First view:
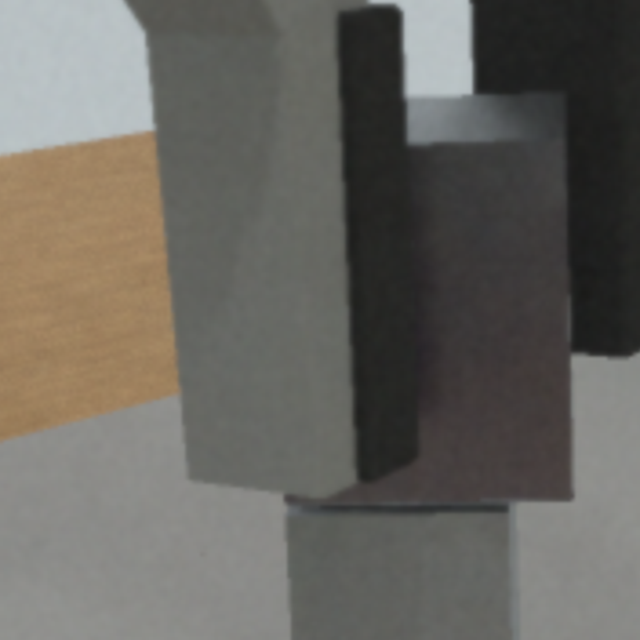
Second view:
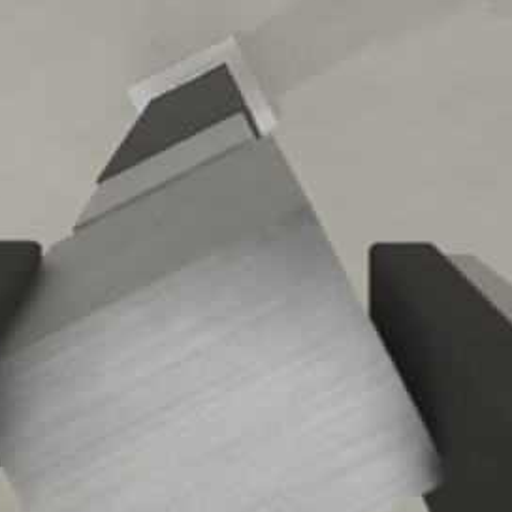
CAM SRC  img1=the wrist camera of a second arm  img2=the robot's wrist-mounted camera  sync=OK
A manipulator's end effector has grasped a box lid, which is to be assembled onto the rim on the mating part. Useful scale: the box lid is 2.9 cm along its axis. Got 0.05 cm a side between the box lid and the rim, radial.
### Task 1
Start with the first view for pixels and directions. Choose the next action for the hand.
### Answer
Shift the box lid 2.8 mm left. Then guide it straight on.

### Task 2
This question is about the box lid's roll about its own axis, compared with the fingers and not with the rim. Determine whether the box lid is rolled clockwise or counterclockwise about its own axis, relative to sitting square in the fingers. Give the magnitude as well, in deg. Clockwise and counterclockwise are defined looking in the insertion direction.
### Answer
counterclockwise, 27°

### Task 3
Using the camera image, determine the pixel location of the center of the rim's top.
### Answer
(405, 473)

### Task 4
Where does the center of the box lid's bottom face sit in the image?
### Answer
(438, 456)

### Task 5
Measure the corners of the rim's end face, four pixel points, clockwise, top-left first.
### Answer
(315, 438), (514, 434), (508, 512), (285, 516)

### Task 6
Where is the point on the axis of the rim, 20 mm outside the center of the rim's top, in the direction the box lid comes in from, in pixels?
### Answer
(396, 242)

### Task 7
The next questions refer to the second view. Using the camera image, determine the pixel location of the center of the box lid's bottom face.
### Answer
(205, 275)

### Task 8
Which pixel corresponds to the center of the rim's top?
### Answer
(195, 249)

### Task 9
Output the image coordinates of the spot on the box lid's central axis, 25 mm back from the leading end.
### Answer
(205, 399)

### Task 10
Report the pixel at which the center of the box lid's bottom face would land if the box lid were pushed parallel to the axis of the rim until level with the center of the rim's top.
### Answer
(205, 270)

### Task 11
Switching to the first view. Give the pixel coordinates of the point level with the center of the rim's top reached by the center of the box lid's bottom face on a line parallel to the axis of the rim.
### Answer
(438, 472)
